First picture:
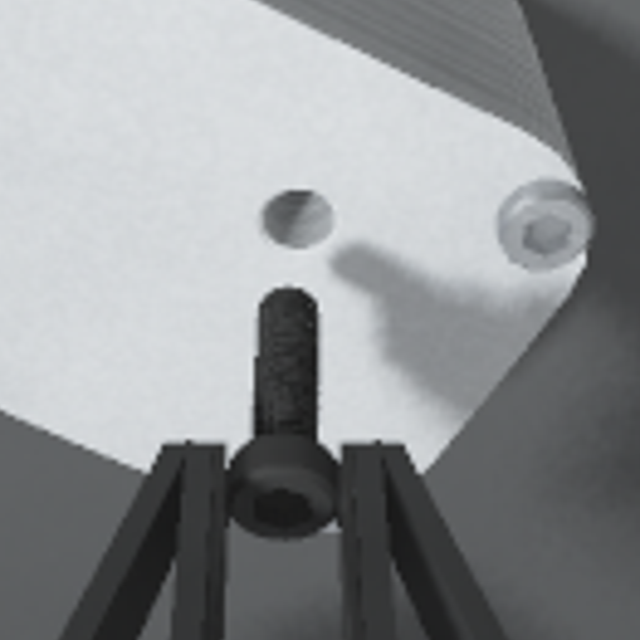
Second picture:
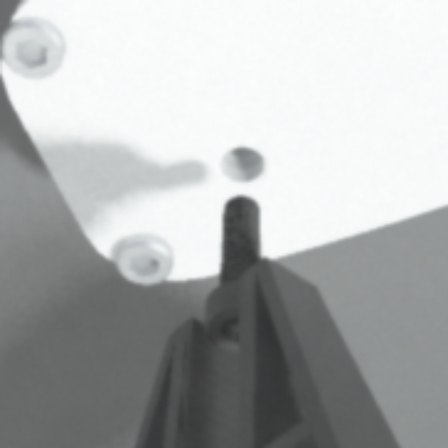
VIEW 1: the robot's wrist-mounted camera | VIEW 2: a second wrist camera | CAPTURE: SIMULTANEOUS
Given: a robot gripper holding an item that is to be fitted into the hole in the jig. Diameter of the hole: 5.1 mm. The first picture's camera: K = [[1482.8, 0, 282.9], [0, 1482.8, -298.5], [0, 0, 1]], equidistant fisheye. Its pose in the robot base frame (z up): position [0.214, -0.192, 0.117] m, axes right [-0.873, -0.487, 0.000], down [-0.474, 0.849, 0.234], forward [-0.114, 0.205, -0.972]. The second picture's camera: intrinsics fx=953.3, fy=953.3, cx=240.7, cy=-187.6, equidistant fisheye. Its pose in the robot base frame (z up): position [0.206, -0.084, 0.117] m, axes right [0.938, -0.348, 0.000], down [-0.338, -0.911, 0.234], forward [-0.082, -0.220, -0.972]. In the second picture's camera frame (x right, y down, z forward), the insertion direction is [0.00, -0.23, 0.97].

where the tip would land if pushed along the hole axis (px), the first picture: (288, 231)
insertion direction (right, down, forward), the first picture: [0.00, -0.23, 0.97]
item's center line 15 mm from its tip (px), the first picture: (283, 468)
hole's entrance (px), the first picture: (299, 222)
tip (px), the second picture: (241, 209)
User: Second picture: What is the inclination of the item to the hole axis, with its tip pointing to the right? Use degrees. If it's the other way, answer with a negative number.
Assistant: 0
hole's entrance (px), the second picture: (242, 167)
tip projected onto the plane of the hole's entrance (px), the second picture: (241, 159)
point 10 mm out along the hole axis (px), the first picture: (300, 307)
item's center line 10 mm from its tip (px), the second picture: (240, 270)
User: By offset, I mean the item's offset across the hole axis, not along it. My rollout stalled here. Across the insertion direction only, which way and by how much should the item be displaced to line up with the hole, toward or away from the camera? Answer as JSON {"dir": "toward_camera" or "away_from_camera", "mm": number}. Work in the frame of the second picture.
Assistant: {"dir": "away_from_camera", "mm": 1.1}
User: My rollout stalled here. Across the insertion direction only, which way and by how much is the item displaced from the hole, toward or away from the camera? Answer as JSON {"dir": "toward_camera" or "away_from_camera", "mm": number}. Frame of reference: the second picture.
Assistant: {"dir": "toward_camera", "mm": 1.1}
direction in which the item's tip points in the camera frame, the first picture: [0.02, -0.26, 0.97]
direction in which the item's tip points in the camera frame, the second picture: [0.01, -0.20, 0.98]
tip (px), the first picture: (288, 308)
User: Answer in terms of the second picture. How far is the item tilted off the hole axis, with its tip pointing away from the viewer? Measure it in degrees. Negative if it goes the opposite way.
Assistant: 2
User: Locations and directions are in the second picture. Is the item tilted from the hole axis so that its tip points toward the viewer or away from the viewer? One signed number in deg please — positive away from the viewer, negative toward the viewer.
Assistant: 2
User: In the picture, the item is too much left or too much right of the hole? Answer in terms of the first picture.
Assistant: Too much left
